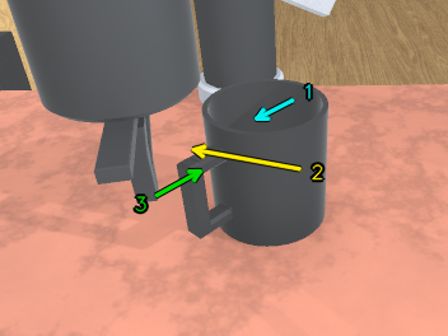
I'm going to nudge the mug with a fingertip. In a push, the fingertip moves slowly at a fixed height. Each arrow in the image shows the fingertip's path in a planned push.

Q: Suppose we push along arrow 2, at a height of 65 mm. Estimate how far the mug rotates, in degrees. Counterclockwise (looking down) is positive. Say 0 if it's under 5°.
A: -38
